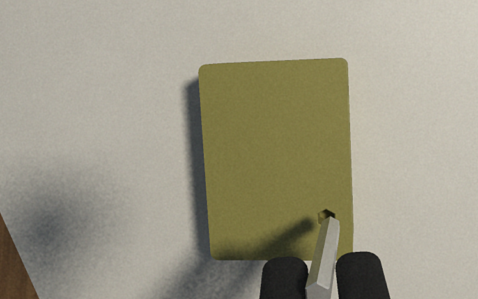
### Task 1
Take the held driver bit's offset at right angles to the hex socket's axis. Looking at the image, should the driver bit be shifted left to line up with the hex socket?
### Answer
Yes
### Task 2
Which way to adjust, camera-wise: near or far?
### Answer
Far.
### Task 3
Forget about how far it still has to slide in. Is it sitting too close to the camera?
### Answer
Yes
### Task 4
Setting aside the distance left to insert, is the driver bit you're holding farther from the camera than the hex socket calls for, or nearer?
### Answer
Nearer
